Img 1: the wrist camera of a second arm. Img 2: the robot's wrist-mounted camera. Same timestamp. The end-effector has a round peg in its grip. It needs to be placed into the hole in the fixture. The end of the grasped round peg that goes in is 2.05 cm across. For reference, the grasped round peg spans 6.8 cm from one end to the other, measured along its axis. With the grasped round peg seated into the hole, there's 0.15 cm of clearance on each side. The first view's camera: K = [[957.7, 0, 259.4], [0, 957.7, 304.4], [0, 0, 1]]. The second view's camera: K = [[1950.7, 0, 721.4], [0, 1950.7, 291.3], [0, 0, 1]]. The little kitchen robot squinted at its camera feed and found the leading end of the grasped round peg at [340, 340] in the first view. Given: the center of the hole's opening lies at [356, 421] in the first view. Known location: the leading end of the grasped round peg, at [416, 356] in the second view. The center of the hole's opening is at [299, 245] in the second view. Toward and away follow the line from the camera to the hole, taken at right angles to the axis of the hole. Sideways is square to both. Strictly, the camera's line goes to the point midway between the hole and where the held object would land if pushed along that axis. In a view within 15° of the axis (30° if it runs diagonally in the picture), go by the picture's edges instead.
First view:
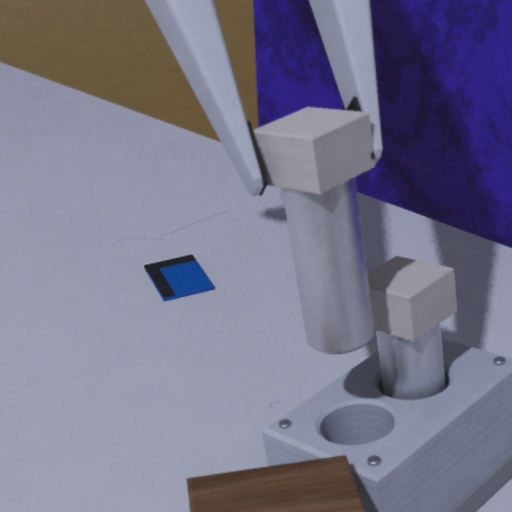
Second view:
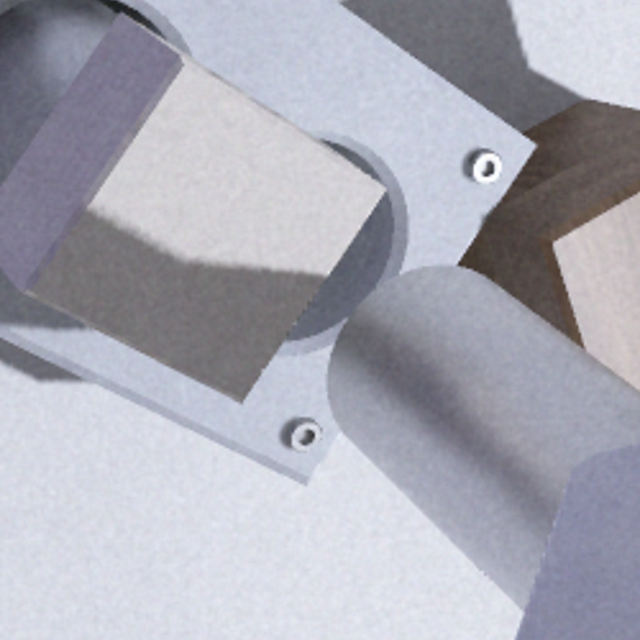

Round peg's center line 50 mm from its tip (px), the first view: [318, 183]
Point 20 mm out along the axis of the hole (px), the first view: [348, 366]
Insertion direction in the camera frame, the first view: [0.16, 0.89, 0.43]
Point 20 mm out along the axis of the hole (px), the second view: [378, 311]
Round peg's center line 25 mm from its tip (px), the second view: [541, 463]
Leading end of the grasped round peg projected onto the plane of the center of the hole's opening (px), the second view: [299, 257]
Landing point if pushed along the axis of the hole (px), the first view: [352, 421]

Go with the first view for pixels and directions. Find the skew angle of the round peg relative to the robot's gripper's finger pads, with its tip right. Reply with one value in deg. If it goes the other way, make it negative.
0

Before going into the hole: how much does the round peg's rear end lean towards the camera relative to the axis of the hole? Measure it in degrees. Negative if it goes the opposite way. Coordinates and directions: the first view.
0

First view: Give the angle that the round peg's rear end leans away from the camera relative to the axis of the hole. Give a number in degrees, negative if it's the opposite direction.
0
